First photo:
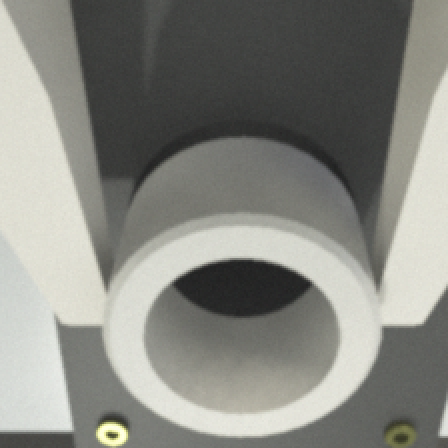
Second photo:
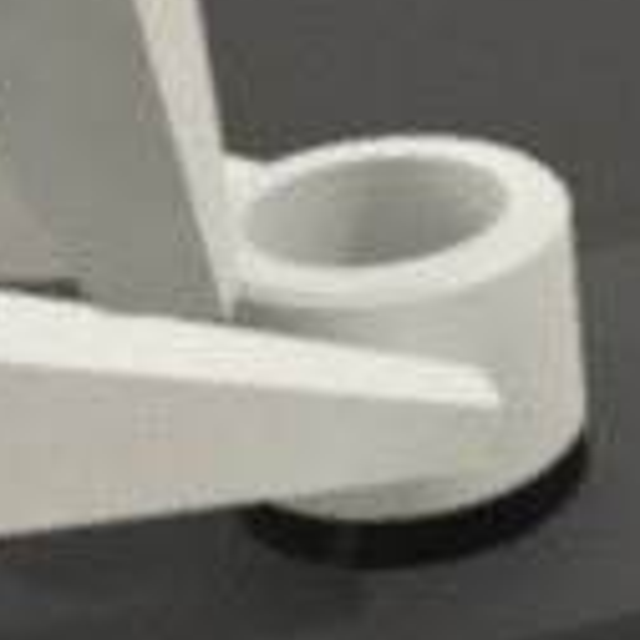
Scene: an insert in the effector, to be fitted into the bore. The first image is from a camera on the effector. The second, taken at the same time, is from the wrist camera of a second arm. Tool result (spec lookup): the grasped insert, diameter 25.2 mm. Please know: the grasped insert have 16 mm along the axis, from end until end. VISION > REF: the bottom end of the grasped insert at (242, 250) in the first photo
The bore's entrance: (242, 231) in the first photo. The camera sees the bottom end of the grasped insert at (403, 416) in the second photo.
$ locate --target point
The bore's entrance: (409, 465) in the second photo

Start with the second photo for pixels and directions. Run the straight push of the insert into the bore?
Yes. It's lined up and straight, so guide it straight in.
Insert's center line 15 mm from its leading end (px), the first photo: (242, 336)
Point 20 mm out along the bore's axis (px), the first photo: (242, 342)
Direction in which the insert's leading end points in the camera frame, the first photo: [0.00, -0.61, 0.79]
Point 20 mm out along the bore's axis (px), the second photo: (374, 208)
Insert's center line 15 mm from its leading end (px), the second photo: (376, 221)
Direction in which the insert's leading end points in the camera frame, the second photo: [0.08, 0.87, 0.49]
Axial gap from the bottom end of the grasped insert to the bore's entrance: 4.1 mm
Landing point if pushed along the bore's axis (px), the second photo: (409, 465)
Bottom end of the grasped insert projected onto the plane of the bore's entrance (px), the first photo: (242, 231)
